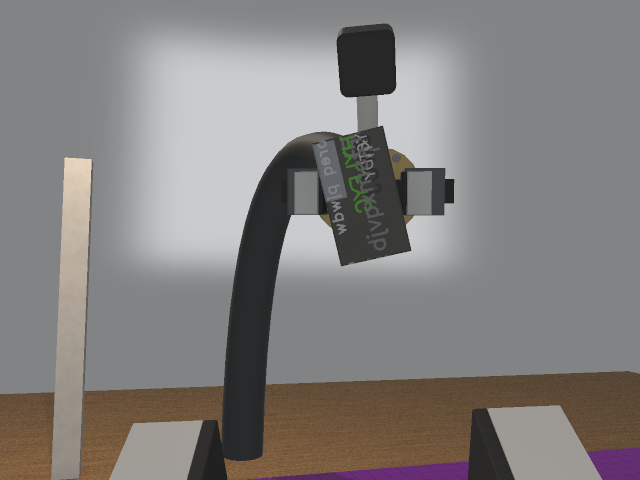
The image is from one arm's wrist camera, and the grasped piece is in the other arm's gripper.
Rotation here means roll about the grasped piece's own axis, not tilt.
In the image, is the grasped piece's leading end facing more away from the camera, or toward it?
Toward
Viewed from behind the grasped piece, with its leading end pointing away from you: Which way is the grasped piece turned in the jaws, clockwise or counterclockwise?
Clockwise
